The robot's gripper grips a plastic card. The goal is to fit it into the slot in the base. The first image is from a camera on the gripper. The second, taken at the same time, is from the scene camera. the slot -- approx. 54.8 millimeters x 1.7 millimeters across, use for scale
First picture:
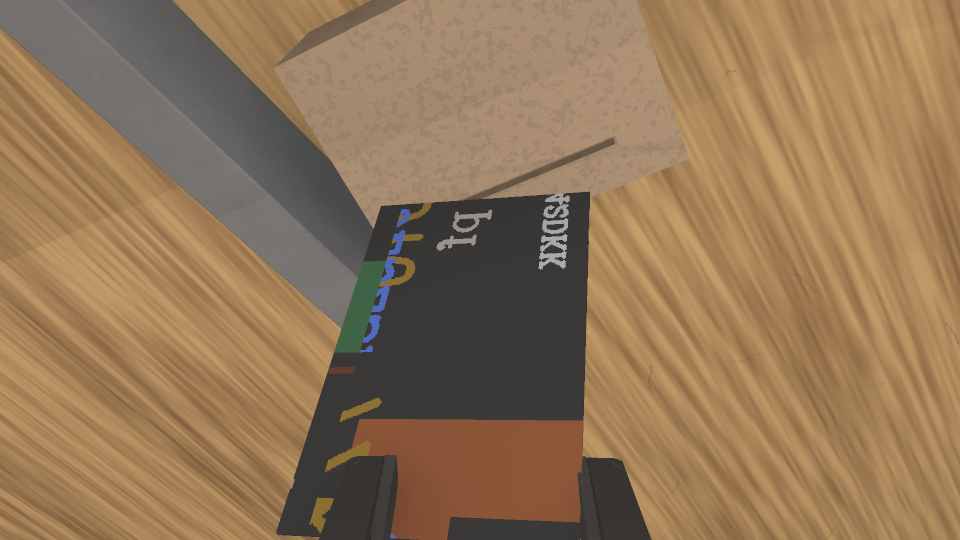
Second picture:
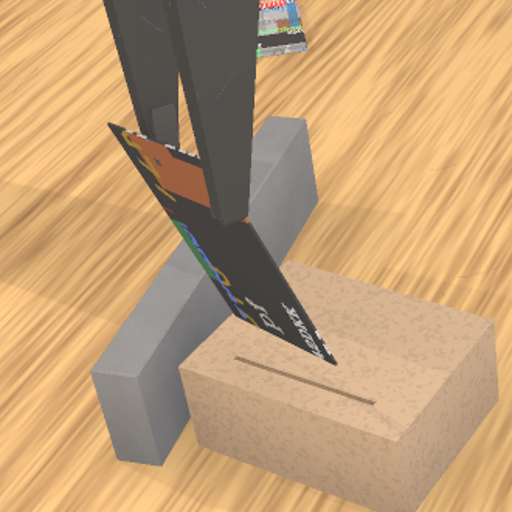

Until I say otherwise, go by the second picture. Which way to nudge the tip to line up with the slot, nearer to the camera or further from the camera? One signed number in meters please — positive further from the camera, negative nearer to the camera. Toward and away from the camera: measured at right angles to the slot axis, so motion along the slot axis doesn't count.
-0.0081
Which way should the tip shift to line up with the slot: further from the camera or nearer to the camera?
nearer
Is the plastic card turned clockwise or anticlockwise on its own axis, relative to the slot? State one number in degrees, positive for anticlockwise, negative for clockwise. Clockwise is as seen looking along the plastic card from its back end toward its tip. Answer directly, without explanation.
-15
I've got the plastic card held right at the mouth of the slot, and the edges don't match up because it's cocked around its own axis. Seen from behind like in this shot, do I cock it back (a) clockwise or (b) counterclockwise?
b
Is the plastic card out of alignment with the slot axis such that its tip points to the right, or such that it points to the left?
right
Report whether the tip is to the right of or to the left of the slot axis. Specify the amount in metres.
left, 0.0033 m
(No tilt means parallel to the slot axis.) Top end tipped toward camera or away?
toward
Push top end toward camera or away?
away
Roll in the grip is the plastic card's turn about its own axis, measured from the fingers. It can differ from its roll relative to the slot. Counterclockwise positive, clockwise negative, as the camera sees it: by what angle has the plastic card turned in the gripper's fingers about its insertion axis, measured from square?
12°
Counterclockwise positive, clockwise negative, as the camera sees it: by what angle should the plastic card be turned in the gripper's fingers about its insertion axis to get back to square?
-12°
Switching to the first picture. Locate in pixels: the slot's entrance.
(516, 182)
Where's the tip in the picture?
(482, 199)
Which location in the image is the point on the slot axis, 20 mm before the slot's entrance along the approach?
(517, 217)
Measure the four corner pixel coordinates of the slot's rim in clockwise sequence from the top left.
(425, 216), (611, 140), (613, 145), (428, 221)
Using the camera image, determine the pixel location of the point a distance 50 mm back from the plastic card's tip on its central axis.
(452, 365)
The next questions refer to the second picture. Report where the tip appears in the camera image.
(284, 339)
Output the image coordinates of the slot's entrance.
(302, 378)
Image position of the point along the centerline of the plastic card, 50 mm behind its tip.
(214, 230)
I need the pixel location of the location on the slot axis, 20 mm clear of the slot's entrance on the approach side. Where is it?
(294, 331)
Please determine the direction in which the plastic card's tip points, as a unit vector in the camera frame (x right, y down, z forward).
[0.33, 0.68, 0.65]
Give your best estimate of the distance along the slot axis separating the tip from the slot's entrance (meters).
0.0110 m
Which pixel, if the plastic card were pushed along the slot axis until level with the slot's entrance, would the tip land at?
(289, 364)
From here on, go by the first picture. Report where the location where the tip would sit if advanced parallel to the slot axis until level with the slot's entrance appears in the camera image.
(483, 181)
